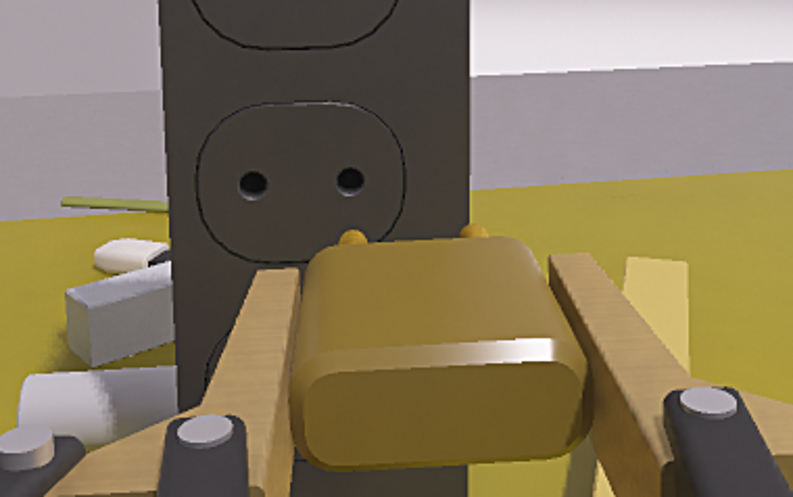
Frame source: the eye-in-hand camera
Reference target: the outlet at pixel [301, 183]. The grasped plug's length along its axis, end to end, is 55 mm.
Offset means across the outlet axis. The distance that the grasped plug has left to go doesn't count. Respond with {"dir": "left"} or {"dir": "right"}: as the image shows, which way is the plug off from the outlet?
{"dir": "right"}
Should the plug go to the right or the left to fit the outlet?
It should go to the left.
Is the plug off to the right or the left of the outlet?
It's off to the right.
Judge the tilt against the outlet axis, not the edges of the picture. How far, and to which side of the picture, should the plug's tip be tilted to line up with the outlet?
4° to the left
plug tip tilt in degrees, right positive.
4
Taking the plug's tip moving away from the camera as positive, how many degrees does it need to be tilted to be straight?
-2°
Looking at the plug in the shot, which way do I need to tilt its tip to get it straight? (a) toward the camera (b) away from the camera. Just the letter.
a
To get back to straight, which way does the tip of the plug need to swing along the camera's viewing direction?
Toward the camera
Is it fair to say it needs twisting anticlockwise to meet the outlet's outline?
No
